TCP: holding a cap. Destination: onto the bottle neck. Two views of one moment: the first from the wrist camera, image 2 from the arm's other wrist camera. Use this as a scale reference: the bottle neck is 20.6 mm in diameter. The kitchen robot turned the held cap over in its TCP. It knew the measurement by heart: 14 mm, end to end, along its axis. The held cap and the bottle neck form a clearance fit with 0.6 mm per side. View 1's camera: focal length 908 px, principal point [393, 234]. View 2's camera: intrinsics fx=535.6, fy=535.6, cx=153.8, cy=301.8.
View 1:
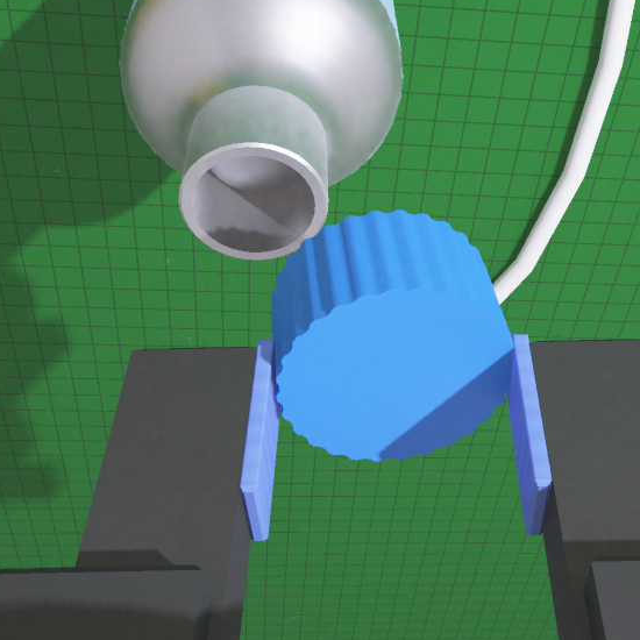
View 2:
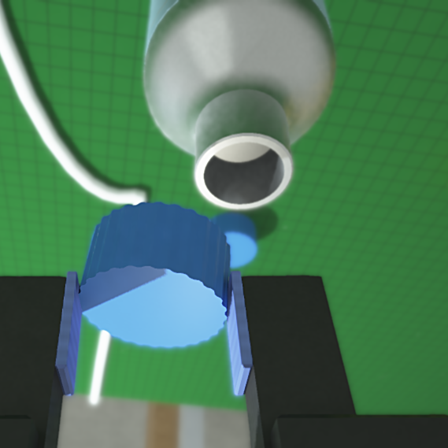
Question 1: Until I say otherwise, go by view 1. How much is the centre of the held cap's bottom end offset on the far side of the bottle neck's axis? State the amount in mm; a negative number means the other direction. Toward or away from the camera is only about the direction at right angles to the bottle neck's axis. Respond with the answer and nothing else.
-2
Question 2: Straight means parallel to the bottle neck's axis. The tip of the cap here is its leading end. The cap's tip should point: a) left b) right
b
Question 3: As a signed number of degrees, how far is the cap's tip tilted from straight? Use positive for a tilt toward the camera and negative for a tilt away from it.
-3°
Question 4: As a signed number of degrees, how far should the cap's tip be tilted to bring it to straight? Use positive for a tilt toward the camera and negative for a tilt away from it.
+3°
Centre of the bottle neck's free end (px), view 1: [254, 206]
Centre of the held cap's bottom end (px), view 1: [380, 299]
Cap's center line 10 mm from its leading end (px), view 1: [393, 357]
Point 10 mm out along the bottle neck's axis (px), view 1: [250, 253]
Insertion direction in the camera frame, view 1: [-0.07, -0.64, 0.77]
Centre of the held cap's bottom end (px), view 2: [161, 250]
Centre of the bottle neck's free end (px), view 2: [243, 175]
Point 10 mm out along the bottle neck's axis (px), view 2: [245, 209]
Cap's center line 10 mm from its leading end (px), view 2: [154, 293]
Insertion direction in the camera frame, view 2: [0.05, -0.81, 0.58]
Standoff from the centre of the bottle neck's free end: 21 mm
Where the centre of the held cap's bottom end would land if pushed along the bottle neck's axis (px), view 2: [165, 175]
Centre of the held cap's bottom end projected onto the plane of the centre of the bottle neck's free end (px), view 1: [371, 194]
